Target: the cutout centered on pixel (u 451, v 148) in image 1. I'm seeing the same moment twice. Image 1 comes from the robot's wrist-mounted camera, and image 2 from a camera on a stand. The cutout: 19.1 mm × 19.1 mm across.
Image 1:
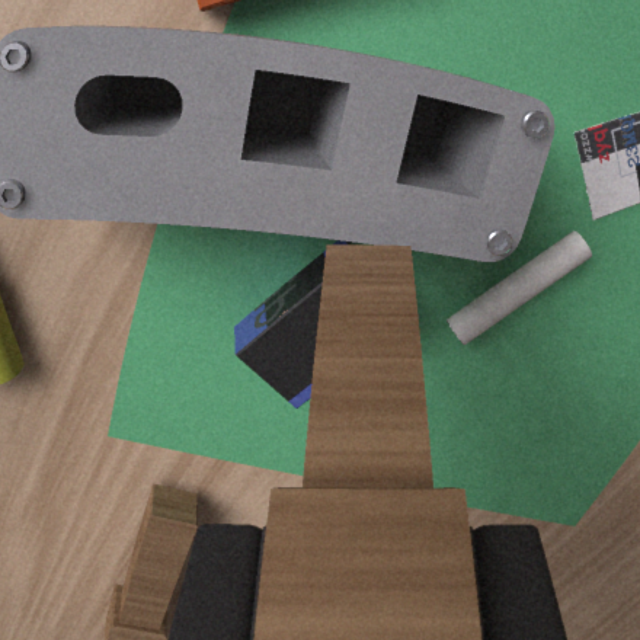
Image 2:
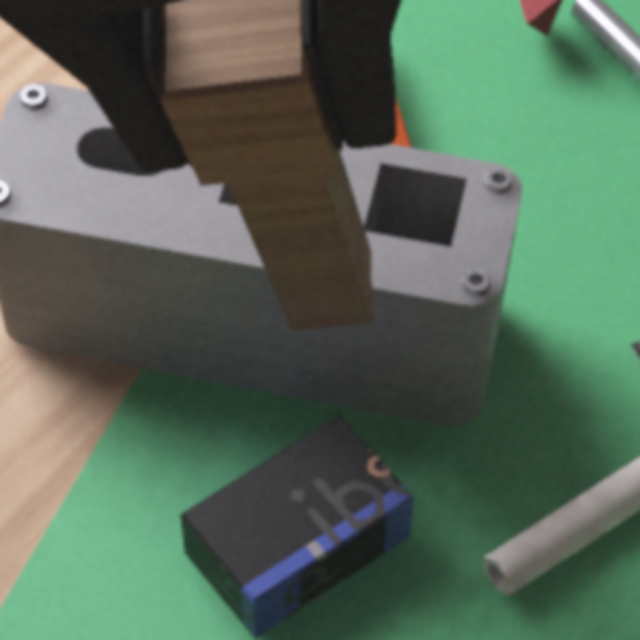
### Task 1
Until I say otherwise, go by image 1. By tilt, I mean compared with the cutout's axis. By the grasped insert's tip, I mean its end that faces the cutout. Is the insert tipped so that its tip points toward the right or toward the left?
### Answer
Its tip points toward the right.

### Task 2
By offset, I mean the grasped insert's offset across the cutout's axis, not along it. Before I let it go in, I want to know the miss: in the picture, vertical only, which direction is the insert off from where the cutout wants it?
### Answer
Down

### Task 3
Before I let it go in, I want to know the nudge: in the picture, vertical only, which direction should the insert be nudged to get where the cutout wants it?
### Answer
Up

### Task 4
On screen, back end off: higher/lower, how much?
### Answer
Lower, 9°

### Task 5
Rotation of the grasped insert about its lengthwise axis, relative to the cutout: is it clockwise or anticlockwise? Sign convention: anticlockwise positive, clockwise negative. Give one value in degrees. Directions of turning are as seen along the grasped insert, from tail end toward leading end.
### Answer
13

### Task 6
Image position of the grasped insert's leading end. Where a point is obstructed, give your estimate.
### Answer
(368, 278)

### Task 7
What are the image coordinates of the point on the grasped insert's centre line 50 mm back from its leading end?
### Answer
(367, 462)

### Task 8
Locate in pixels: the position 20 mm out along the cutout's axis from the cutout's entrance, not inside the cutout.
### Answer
(485, 171)

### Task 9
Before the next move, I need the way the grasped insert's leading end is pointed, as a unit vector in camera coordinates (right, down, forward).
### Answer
[-0.01, -0.75, 0.66]

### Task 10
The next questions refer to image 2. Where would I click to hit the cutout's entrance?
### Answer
(415, 204)

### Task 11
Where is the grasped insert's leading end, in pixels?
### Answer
(331, 291)

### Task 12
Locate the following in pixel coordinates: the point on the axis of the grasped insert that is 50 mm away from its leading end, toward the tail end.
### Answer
(283, 161)

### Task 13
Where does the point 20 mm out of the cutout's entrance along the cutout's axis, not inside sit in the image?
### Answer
(421, 140)

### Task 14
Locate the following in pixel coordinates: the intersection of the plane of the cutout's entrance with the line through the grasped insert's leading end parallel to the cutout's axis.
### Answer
(331, 304)

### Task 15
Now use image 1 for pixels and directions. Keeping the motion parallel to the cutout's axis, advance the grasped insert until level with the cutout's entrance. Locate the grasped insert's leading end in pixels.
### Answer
(364, 270)
